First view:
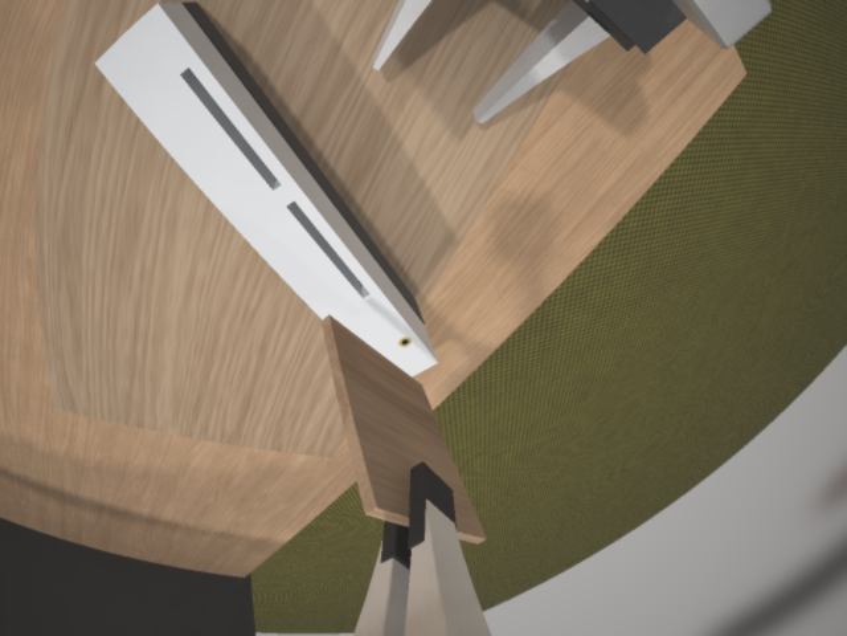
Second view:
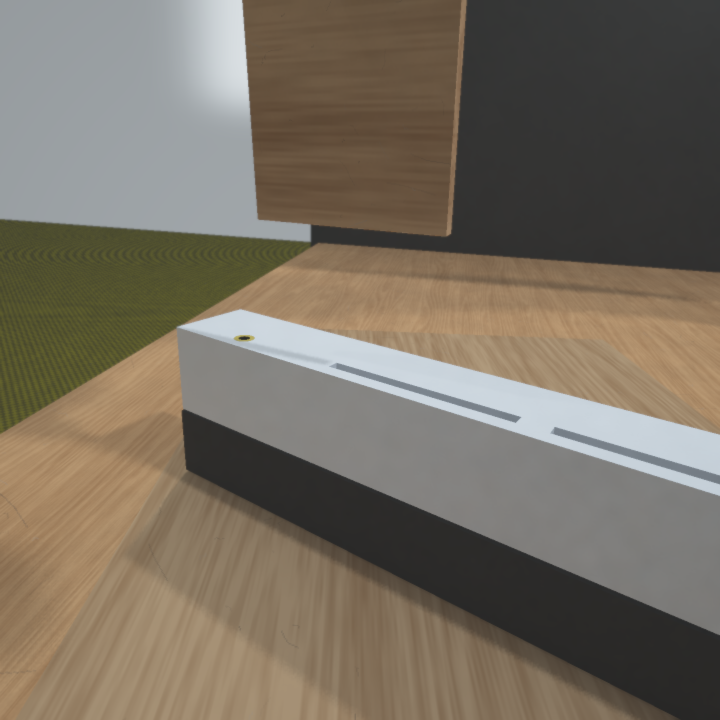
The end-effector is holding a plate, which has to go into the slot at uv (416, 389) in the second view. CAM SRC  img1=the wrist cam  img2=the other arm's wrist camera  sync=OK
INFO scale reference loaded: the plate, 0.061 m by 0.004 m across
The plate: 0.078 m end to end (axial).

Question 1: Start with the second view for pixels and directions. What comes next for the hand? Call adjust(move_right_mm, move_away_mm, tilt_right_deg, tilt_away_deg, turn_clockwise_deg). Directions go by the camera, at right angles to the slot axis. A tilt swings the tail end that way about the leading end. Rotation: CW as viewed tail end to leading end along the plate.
adjust(23.0, -14.2, 2, 3, 8)
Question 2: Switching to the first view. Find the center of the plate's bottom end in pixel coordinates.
[376, 355]
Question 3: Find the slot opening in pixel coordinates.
[330, 253]
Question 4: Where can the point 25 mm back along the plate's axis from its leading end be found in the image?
[391, 401]
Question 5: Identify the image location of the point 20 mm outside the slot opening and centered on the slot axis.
[334, 278]
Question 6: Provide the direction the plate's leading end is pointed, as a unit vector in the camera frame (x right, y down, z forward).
[-0.30, -0.61, 0.73]
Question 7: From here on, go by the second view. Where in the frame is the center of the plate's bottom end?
[347, 226]
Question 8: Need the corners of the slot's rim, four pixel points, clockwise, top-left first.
[328, 366], [336, 362], [521, 417], [515, 423]
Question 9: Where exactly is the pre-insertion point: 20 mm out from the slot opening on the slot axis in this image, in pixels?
[422, 324]
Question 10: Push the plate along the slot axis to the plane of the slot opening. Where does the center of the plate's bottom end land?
[342, 367]
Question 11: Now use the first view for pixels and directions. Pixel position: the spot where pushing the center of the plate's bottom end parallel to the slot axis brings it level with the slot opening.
[361, 291]
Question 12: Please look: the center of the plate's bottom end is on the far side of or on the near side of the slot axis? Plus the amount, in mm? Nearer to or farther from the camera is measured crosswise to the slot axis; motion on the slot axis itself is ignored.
Far side, 24.7 mm
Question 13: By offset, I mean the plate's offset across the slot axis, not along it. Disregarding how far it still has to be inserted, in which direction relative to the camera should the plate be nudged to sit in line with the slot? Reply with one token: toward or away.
toward
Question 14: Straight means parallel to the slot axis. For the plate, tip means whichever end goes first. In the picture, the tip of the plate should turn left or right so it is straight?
right
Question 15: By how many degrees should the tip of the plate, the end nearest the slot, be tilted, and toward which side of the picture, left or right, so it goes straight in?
3.4° to the right
